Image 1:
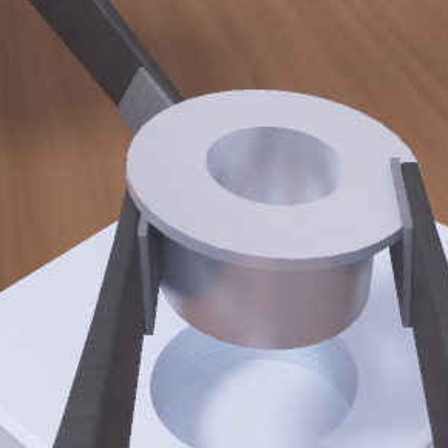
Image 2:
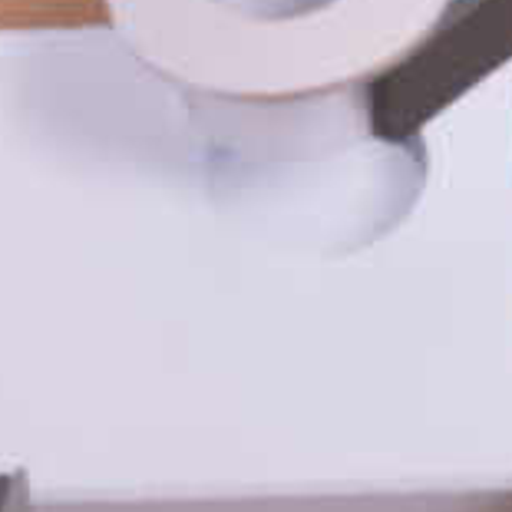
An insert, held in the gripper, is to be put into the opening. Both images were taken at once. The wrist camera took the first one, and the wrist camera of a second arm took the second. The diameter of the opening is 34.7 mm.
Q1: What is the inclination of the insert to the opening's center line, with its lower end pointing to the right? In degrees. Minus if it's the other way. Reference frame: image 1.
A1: -6
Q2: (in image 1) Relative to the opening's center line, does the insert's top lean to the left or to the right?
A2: Right
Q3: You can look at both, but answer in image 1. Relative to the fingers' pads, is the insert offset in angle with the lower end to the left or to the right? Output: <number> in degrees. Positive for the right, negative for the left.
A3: -6
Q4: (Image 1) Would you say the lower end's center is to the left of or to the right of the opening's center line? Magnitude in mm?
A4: Right, 2 mm
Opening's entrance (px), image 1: (254, 376)
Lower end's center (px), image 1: (264, 273)
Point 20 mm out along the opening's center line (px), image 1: (250, 275)
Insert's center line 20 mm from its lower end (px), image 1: (275, 166)
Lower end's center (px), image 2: (298, 69)
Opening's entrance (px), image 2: (315, 159)
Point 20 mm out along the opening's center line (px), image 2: (309, 78)
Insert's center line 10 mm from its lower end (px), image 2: (290, 19)
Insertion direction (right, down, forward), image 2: [0.04, 0.62, 0.78]
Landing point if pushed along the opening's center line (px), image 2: (305, 151)
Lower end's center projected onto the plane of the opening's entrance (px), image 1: (267, 376)
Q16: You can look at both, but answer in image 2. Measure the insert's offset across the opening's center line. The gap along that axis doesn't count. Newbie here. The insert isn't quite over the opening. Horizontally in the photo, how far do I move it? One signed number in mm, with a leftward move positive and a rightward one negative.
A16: -1 mm
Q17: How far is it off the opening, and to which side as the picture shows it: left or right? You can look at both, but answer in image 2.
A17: 1 mm to the left
